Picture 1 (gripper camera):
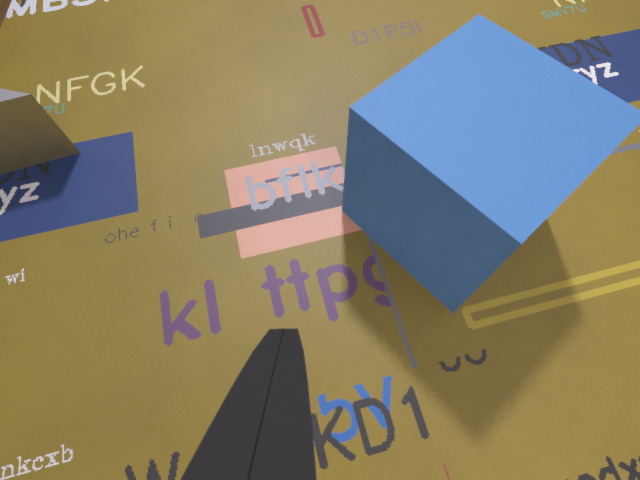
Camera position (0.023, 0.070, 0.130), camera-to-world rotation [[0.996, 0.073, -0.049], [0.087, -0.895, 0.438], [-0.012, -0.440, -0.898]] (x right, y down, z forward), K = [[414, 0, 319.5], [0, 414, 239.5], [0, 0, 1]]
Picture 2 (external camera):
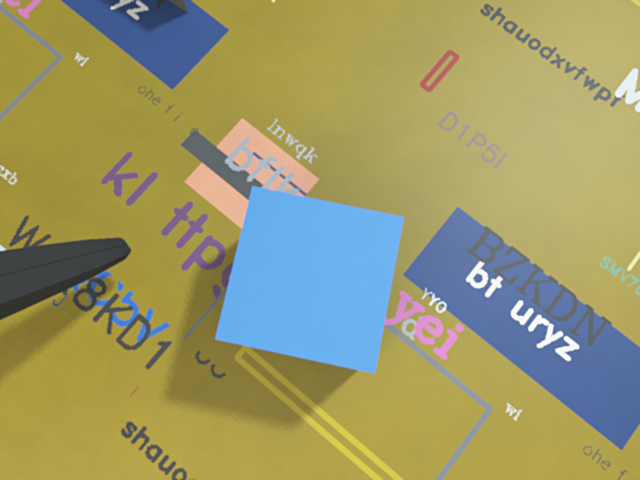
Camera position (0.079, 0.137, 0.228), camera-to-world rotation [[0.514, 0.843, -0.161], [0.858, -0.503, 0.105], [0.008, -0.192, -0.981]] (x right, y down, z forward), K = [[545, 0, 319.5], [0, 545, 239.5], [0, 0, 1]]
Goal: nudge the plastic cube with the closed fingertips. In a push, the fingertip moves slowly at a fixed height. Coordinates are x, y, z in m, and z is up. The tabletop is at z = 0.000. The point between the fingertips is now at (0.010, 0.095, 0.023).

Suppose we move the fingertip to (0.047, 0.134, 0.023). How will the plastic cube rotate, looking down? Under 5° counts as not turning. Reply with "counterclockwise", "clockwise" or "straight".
straight

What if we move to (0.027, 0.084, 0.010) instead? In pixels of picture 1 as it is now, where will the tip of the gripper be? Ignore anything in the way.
(344, 388)

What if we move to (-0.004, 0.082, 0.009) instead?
(233, 389)
